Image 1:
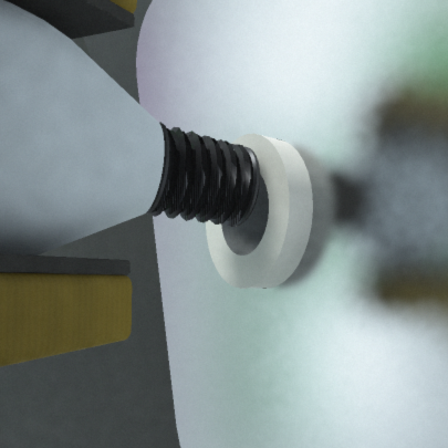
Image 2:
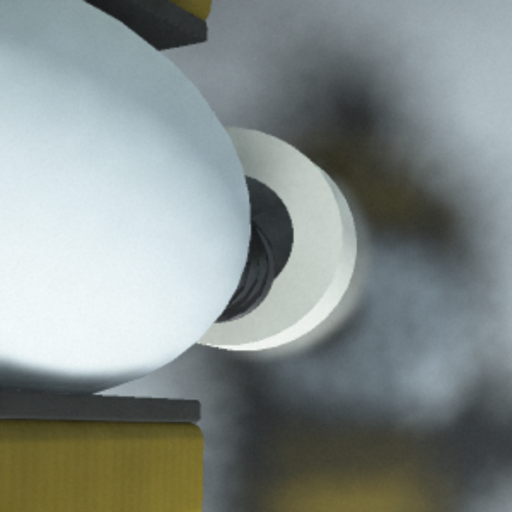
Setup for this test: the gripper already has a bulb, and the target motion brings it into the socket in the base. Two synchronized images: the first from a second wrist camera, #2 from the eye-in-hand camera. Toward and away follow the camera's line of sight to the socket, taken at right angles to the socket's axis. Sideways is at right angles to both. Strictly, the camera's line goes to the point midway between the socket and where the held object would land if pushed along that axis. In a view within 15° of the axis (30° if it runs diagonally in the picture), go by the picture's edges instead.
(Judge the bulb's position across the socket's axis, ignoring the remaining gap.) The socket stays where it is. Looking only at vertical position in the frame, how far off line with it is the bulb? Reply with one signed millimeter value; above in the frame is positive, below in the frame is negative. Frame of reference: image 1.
+3.4 mm

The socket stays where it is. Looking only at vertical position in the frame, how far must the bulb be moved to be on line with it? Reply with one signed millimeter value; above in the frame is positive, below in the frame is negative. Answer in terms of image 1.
-3.4 mm

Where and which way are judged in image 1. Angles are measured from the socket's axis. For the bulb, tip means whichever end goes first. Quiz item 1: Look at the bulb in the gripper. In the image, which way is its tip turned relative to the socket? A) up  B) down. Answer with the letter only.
B

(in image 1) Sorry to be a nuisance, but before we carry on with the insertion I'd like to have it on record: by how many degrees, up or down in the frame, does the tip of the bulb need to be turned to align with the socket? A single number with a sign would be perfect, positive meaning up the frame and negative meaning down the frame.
+3°

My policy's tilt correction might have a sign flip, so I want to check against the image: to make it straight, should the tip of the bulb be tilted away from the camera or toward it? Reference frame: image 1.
The tip should be tilted away from the camera.

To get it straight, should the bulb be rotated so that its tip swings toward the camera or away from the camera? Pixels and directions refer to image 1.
Away from the camera
